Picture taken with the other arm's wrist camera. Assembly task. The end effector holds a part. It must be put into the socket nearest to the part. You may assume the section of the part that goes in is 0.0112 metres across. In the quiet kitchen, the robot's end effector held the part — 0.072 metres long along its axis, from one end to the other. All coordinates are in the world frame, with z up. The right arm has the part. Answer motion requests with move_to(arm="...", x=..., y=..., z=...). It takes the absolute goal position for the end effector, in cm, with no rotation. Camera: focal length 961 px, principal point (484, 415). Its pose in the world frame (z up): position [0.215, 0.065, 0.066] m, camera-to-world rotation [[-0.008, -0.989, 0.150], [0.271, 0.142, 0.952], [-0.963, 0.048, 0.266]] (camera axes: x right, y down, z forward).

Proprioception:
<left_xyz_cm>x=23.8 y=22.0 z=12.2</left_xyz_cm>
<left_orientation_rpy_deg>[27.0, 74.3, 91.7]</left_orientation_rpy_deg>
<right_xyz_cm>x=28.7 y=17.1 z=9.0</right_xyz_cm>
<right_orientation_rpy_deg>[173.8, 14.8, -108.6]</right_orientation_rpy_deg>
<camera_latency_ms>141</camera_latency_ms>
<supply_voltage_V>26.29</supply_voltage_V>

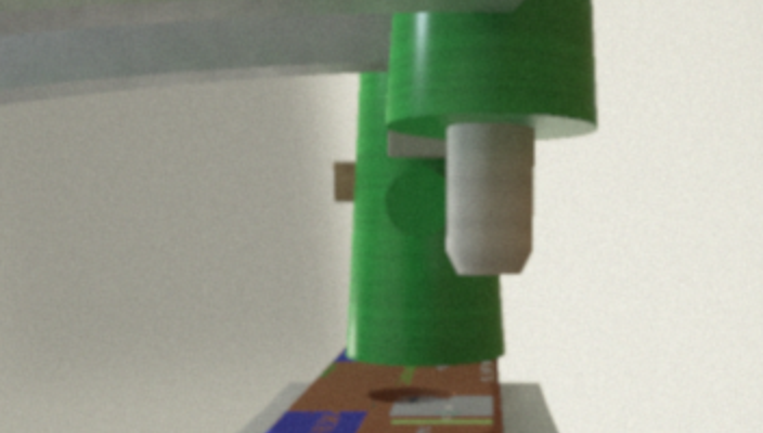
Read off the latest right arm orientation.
[173.8, 14.8, -108.6]

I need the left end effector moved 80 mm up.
move_to(arm="left", x=23.8, y=22.0, z=20.2)
